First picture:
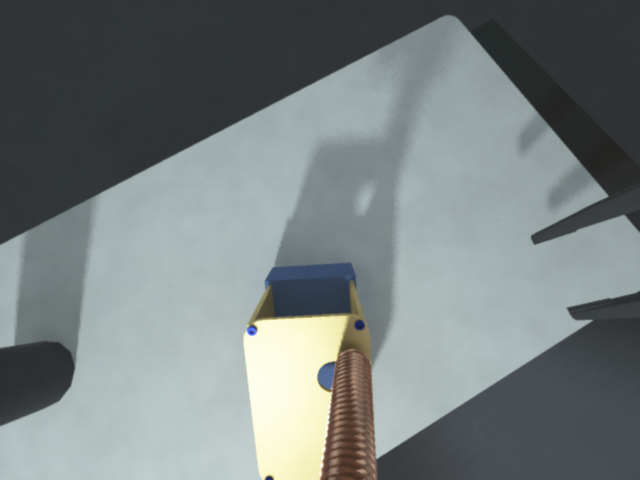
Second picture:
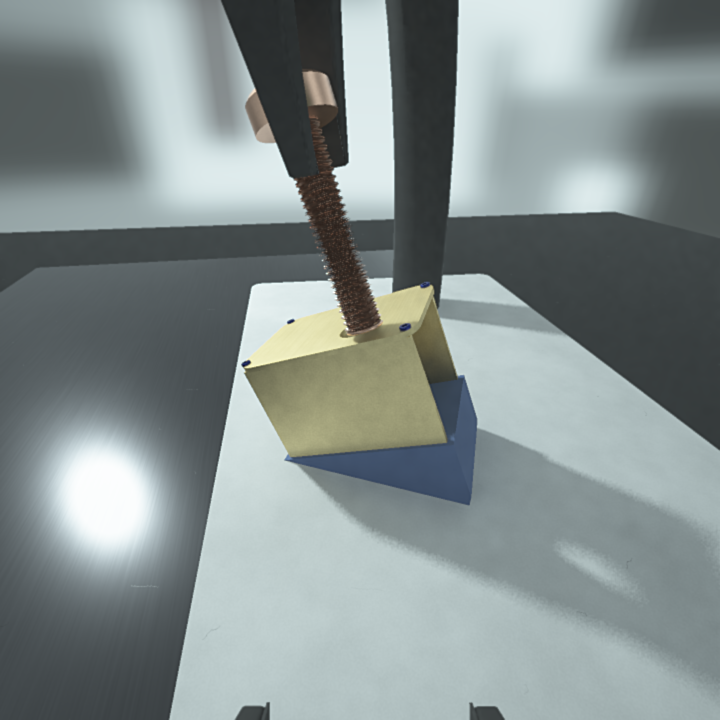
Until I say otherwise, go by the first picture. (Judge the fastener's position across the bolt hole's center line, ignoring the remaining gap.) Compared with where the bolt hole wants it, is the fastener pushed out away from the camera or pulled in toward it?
Pulled in

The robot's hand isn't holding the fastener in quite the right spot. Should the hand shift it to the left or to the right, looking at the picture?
It should shift it to the left.

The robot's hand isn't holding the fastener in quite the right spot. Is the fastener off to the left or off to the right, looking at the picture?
It's off to the right.

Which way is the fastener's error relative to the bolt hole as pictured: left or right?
Right

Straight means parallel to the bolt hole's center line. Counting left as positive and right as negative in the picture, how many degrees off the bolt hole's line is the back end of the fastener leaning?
7°

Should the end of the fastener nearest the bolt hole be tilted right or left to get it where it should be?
left
